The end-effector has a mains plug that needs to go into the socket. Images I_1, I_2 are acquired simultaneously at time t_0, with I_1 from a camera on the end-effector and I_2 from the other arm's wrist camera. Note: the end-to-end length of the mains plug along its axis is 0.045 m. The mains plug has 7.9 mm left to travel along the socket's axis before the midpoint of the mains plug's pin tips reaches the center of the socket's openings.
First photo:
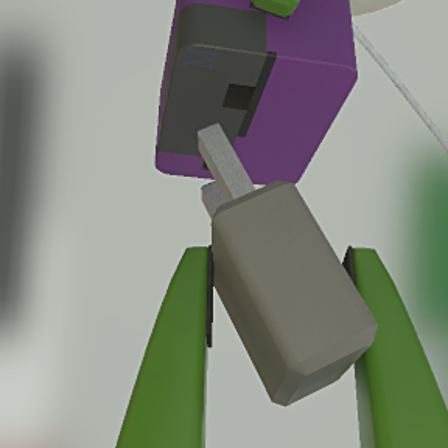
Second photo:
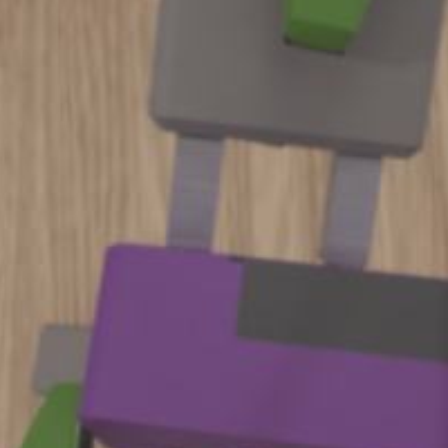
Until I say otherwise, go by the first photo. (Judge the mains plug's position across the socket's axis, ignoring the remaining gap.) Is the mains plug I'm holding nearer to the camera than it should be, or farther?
It's nearer than it should be.
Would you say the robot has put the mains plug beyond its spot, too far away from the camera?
No
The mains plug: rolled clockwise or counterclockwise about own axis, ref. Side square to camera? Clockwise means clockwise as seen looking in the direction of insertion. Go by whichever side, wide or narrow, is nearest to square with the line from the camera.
clockwise
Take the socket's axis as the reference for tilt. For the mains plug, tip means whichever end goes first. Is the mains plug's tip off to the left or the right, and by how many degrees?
The left, 26.8°
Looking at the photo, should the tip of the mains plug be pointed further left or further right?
It should be pointed further right.
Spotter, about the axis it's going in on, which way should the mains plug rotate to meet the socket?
Clockwise
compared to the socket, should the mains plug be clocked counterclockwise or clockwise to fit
clockwise
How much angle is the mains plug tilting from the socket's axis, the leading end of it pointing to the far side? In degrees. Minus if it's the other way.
-3.9
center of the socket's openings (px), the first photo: [226, 132]
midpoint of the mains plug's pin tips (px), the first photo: [208, 163]
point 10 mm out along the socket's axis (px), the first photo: [226, 175]
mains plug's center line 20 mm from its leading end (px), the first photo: [255, 251]
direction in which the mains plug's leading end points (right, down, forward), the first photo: [-0.43, -0.82, 0.38]
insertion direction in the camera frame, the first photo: [0.02, -0.87, 0.49]
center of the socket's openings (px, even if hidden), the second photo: [259, 304]
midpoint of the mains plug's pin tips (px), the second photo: [265, 257]
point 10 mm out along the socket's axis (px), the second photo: [267, 234]
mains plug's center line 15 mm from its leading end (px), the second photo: [279, 149]
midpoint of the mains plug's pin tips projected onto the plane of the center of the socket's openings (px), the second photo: [259, 311]
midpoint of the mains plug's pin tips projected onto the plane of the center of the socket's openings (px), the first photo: [209, 130]
